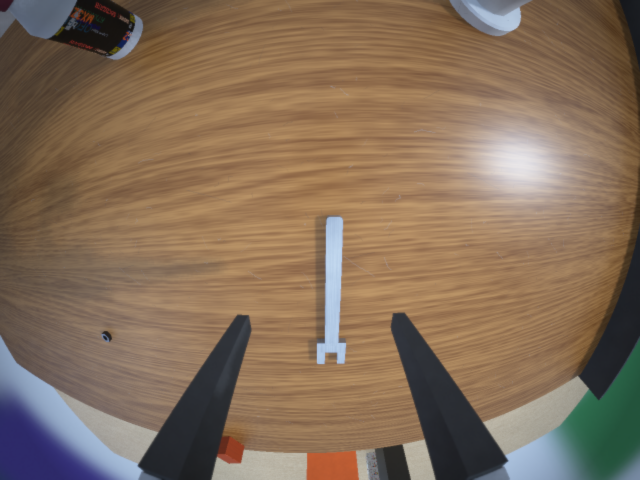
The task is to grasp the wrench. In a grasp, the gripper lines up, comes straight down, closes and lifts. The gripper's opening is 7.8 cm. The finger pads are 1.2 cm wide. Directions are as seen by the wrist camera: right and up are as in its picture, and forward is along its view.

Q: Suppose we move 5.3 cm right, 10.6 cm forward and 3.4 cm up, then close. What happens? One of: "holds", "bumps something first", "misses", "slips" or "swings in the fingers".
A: bumps something first

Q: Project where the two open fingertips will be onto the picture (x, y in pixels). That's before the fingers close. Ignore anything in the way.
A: [335, 251] and [414, 250]
